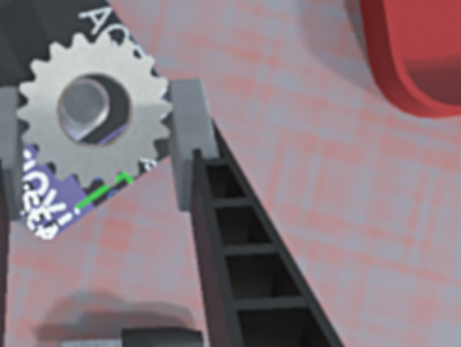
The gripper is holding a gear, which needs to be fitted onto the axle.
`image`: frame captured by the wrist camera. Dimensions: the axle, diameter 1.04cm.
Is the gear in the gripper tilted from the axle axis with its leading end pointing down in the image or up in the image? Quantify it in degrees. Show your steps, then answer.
Leading end at [94, 110]
10 mm back along its center line: [94, 110]
If it were straight, that would be at [99, 105]
The difference has a component of 4.9 px down in the image
At about 5.52 px/mm, that's 4.9 / 5.52 = 0.9 mm
Its rear end leans asin(0.9 / 10) = 5° that way, so its leading end points up in the image
Answer: Up, 5°
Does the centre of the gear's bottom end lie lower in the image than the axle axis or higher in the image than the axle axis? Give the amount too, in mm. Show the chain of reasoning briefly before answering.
Leading end at [94, 110], axle at [83, 103]
Gap along the axis ≈ 6.6 mm
Pushed straight on, it lands at [92, 112]
Its miss has a component of 9.5 px down in the image
Scale that way ≈ 4.97 px/mm
Offset = 9.5 / 4.97 = 1.9 mm
Answer: Lower, 1.9 mm
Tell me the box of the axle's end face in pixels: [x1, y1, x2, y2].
[63, 83, 104, 123]
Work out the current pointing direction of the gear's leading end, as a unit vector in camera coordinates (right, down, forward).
[-0.01, -0.02, 1.00]
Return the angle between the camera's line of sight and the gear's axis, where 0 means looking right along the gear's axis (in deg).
0°
